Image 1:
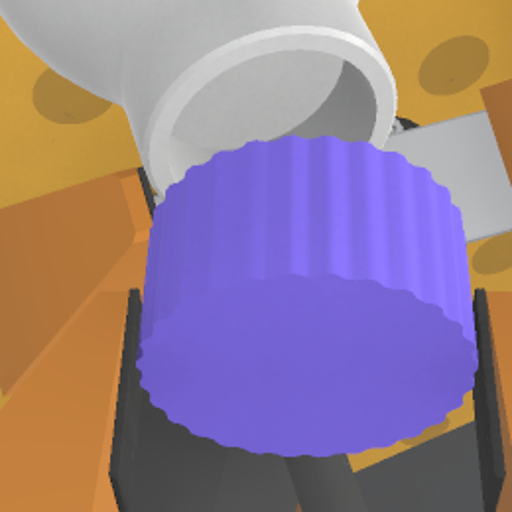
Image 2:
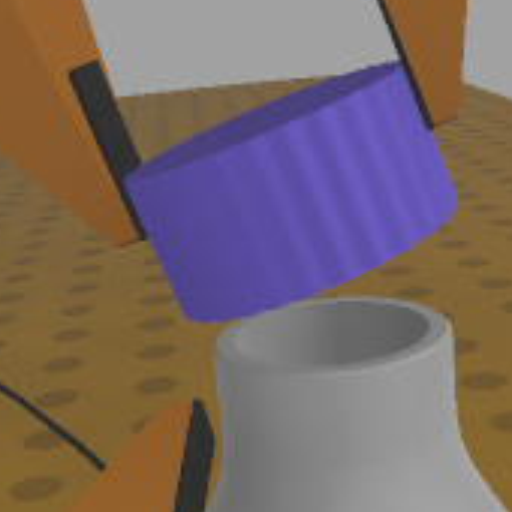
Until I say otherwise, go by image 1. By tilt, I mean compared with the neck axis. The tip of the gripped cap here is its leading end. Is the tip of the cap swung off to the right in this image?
Yes.

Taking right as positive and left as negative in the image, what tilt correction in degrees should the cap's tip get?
-18°

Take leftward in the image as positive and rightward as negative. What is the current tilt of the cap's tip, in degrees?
-18°

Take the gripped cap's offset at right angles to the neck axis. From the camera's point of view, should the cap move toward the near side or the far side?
Toward the near side.
